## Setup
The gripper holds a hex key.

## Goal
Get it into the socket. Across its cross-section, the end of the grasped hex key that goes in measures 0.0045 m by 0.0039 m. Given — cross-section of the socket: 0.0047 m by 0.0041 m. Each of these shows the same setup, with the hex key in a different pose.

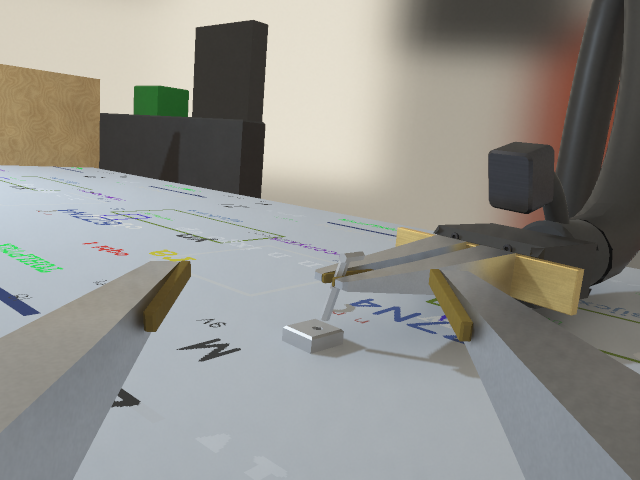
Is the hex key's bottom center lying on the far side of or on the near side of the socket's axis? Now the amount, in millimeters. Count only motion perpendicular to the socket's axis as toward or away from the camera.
0 mm
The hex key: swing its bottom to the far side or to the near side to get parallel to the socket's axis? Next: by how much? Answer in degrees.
10° to the near side
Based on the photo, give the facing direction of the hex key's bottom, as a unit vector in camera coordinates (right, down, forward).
[-0.30, 0.90, 0.33]

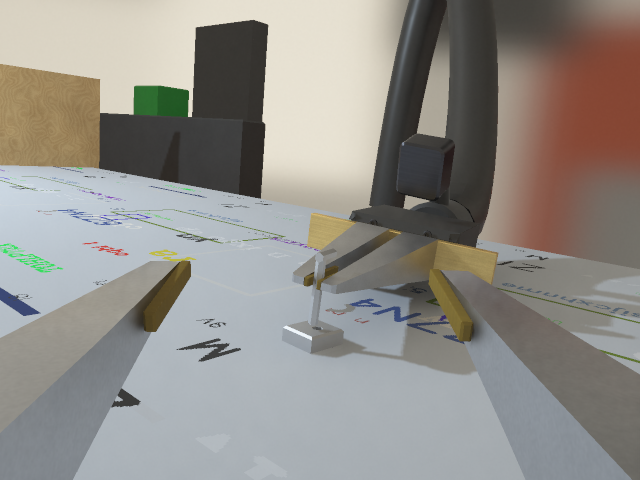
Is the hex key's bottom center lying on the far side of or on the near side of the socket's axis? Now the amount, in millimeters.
2 mm to the near side
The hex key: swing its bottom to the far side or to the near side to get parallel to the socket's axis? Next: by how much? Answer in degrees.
2° to the near side
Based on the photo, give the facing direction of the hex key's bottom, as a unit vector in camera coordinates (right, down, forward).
[-0.13, 0.97, 0.21]

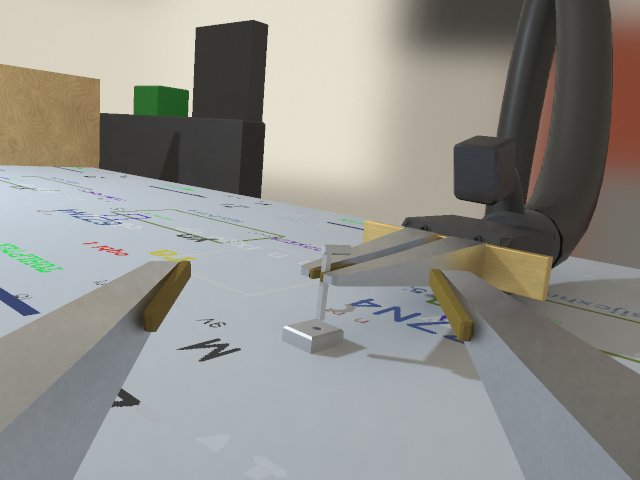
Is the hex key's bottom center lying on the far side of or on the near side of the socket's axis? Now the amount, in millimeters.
5 mm to the near side
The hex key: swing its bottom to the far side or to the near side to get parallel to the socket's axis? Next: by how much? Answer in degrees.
2° to the far side
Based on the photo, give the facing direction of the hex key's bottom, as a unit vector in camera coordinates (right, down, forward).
[-0.11, 0.98, 0.14]

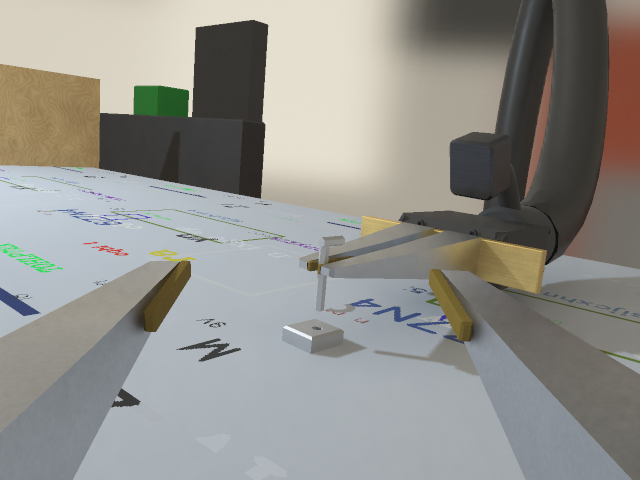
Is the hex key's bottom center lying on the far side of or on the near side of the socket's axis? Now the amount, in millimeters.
0 mm
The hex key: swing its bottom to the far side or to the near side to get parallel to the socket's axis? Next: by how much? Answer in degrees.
0°
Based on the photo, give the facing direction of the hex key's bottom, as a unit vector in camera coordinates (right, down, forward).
[-0.08, 0.98, 0.17]

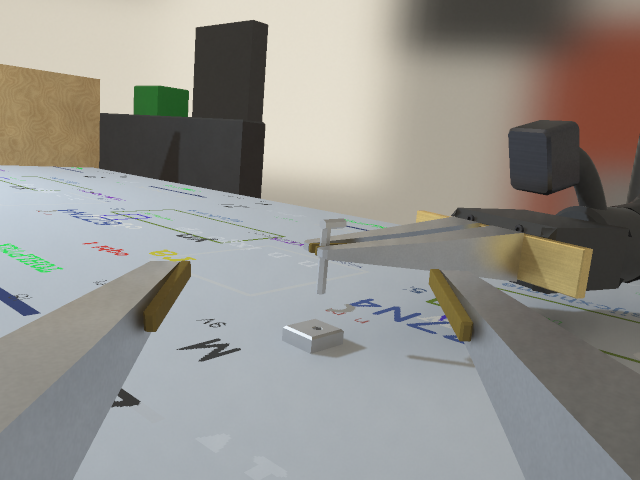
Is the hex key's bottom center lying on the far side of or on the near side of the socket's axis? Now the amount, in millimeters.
0 mm
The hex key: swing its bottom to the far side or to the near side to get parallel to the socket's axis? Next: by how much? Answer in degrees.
0°
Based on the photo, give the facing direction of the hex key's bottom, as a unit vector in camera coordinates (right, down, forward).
[-0.08, 0.98, 0.17]

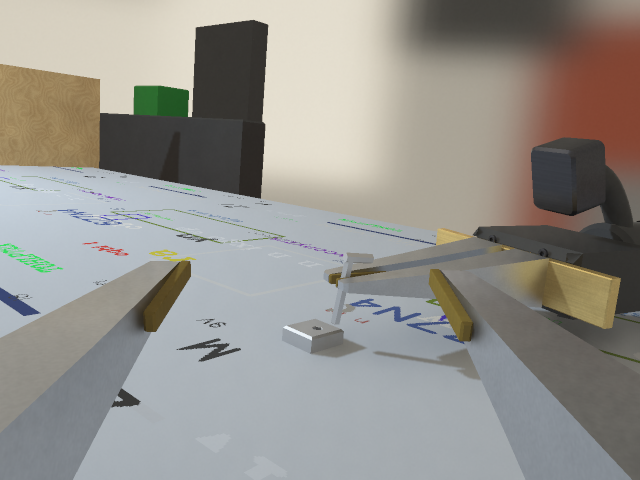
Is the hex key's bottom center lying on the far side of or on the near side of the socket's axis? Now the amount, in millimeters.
2 mm to the near side
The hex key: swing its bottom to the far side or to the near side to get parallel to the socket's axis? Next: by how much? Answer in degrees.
6° to the near side
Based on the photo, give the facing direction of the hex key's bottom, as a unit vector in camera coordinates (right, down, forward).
[-0.19, 0.94, 0.27]
